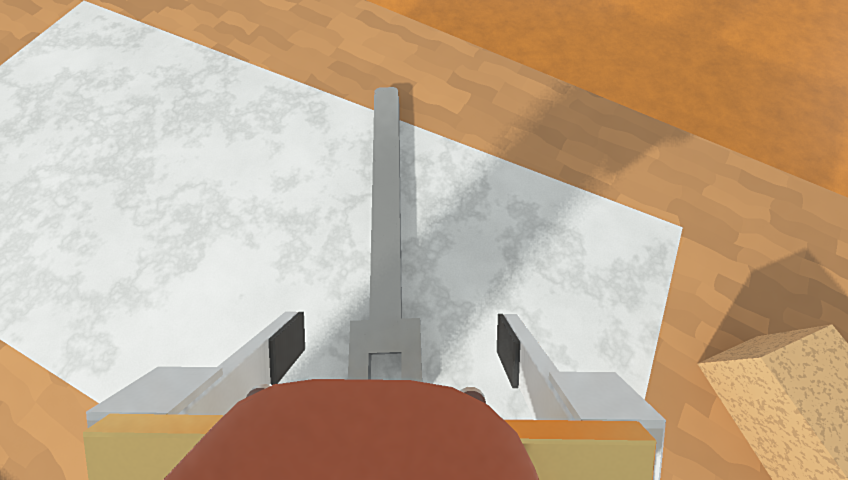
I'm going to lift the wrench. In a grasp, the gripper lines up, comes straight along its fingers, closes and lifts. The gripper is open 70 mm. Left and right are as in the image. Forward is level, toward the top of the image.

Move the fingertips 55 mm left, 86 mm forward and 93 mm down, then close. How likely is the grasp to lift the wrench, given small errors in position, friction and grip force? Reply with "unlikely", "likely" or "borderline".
unlikely

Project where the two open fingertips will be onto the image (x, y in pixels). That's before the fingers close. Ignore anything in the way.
(285, 226) and (384, 227)

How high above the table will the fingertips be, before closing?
12 mm
